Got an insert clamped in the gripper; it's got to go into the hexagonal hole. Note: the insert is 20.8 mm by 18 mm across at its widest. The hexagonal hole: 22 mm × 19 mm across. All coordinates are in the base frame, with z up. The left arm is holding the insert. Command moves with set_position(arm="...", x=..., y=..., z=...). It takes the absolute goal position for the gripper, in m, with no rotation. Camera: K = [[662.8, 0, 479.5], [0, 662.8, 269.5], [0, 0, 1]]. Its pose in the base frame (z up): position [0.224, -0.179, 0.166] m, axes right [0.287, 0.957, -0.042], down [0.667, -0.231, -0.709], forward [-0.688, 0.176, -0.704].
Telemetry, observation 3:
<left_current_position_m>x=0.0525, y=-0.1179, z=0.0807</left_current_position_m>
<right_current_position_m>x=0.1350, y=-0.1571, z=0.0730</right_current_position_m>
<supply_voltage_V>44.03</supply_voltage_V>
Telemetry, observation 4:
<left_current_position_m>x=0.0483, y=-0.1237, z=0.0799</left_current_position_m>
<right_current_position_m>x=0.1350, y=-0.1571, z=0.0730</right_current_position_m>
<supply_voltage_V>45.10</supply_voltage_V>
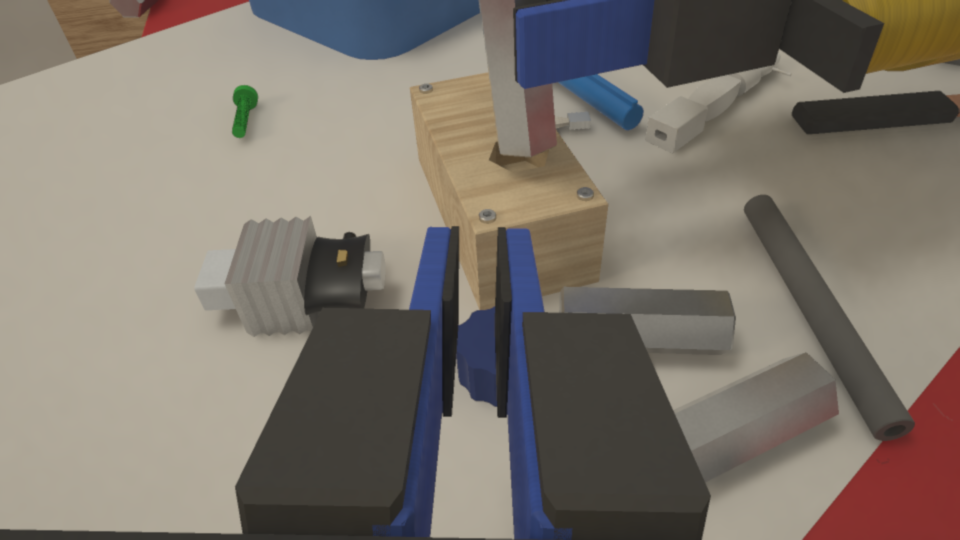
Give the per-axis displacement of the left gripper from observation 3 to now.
x=-0.0042, y=-0.0058, z=-0.0008
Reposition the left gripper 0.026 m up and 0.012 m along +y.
set_position(arm="left", x=0.0483, y=-0.1117, z=0.1059)
